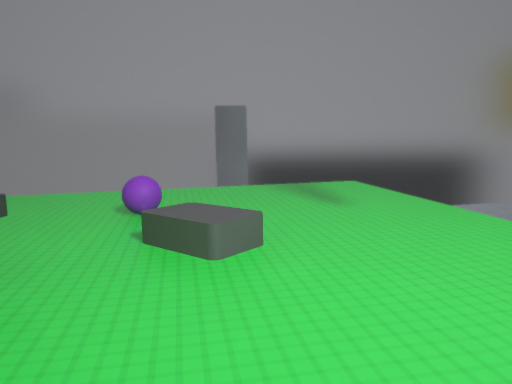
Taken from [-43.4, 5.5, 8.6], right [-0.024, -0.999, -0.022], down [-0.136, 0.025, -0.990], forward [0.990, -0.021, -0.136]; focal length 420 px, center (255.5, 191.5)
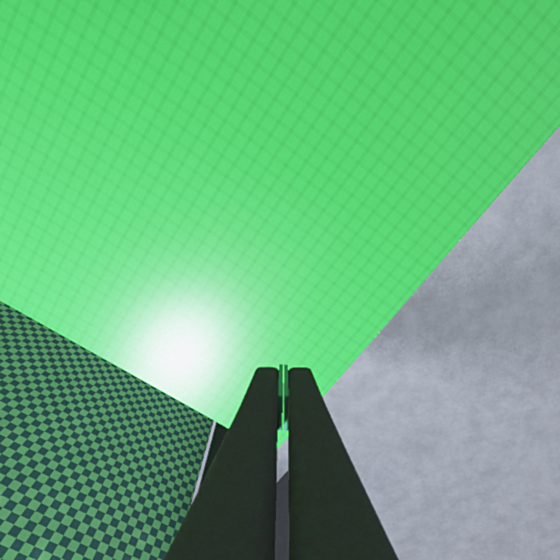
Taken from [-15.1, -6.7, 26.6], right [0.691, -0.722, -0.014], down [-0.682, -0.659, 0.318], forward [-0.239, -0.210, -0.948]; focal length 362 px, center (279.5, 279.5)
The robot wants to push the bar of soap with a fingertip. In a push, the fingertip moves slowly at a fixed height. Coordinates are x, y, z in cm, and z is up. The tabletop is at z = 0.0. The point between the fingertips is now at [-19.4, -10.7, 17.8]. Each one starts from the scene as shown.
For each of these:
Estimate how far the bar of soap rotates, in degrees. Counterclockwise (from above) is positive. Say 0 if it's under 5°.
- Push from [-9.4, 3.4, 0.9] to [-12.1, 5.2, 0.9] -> -20
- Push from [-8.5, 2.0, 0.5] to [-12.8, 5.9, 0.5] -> -28
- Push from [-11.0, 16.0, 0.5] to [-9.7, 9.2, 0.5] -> -28
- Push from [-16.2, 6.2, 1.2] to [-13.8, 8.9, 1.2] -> -11
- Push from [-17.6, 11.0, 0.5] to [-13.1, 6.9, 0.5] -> 29
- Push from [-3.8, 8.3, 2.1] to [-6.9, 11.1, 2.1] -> 19
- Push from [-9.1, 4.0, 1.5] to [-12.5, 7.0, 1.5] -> -32
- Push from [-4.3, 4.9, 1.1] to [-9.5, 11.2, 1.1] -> 38
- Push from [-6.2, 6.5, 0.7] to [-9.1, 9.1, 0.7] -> 7
